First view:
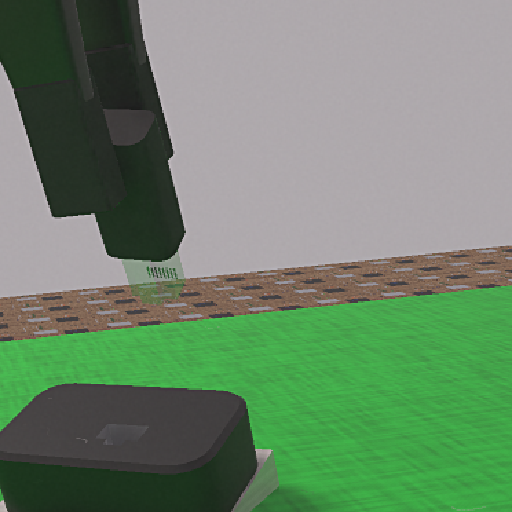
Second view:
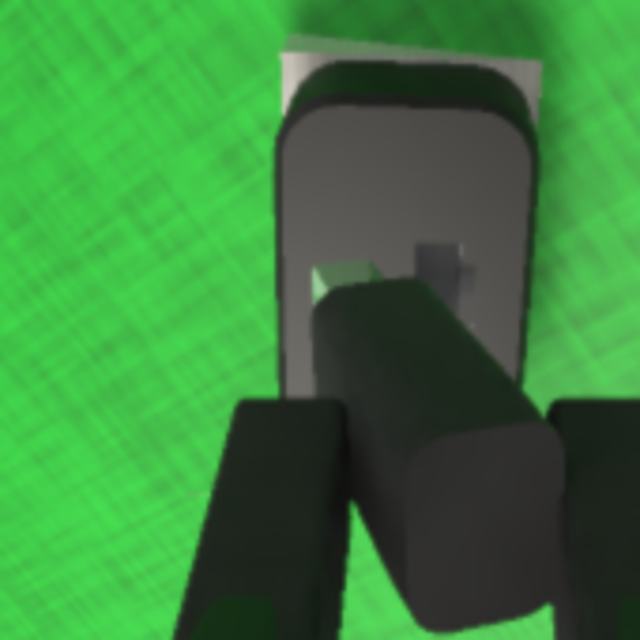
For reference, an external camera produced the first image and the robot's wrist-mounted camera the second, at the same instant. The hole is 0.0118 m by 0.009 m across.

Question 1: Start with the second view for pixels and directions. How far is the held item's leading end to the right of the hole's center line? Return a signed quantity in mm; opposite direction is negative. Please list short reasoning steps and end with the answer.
Tip at (342, 309), hole at (437, 280)
Gap along the axis ≈ 34.2 mm
Pushed straight in, it lands at (362, 197)
Its miss has a component of 82.1 px to the left
Scale that way ≈ 7.01 px/mm
Offset = 82.1 / 7.01 = 11.7 mm
Final answer: -11.7

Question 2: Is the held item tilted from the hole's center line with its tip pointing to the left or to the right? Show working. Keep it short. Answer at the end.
Tip at (342, 309)
30 mm back along its center line: (417, 424)
If it were straight, that would be at (316, 463)
The difference has a component of 97.8 px to the right
At about 11.13 px/mm, that's 97.8 / 11.13 = 8.8 mm
Its back end leans asin(8.8 / 30) = 17° that way, so its tip points to the left
Final answer: left

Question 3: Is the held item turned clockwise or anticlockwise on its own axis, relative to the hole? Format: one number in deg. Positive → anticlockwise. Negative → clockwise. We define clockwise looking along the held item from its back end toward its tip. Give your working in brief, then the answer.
Across its tip, its midline runs from (304, 314) to (380, 304)
Matched to the hole, that would run from (304, 313) to (380, 306)
So it's rolled about 2° anticlockwise
Final answer: 2

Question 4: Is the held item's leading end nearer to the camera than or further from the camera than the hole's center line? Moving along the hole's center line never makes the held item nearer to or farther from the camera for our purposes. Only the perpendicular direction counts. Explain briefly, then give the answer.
The second view: tip at (342, 309), hole at (437, 280)
The first view: tip at (159, 288), hole at (122, 432)
Let g be the gap along the axis, d the offset away from the second view's camera, and s the offset to the right in the second view
s ≈ -11.7 mm
In the second view it looks 3.5 mm out along the axis: 0.44 g + 0.9 d + 0.07 s = 3.5
In the first view it looks 31.0 mm out along the axis: 0.87 g + 0.29 d - 0.39 s = 31.0
Solving: g = 34.4 mm, d = -12.0 mm
Final answer: nearer

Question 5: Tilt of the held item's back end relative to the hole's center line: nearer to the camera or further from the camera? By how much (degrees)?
8 deg nearer
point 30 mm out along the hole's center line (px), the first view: (96, 324)
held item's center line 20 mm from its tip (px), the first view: (141, 226)
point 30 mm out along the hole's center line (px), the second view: (436, 388)
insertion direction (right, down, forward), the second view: [0.00, -0.40, 0.92]
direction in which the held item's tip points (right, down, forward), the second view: [-0.31, -0.28, 0.91]
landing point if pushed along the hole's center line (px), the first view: (185, 411)

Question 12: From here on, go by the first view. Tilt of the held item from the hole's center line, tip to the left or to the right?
right

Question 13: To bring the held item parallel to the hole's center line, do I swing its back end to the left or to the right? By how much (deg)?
3 deg right

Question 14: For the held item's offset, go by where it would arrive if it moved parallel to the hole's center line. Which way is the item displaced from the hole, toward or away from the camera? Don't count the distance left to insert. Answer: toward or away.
away

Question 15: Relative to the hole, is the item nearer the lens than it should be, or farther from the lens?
Farther
